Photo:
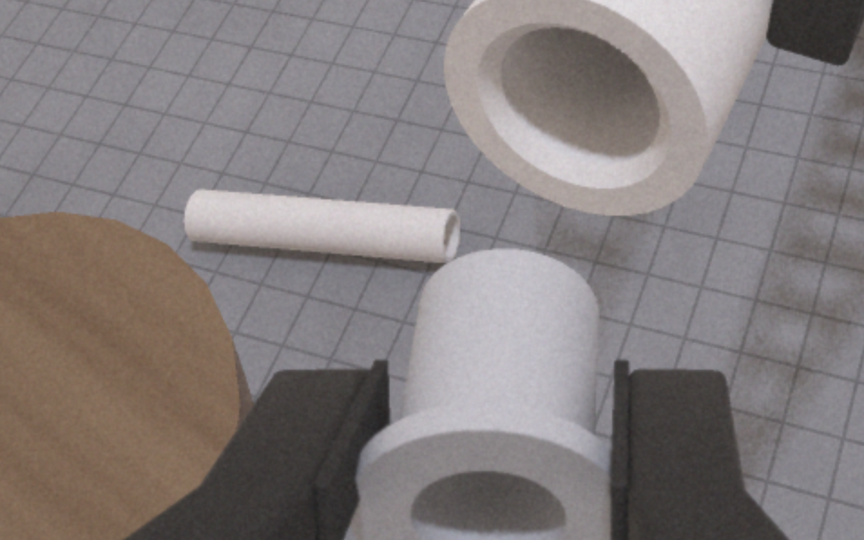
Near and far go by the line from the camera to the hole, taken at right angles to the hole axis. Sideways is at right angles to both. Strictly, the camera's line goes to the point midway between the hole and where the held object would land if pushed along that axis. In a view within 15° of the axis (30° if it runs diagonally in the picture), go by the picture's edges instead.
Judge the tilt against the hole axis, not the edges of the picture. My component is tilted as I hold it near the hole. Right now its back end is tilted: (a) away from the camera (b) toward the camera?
b
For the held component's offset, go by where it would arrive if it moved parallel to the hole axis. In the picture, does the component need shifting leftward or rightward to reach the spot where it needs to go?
It needs shifting leftward.
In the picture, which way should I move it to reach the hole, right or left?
left
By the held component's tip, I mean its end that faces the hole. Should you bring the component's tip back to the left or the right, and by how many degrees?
The right, 18°
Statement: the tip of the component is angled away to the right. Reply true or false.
false
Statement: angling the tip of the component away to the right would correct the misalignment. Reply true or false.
true
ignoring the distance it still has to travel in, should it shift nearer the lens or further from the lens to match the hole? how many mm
nearer the lens, 1.0 mm
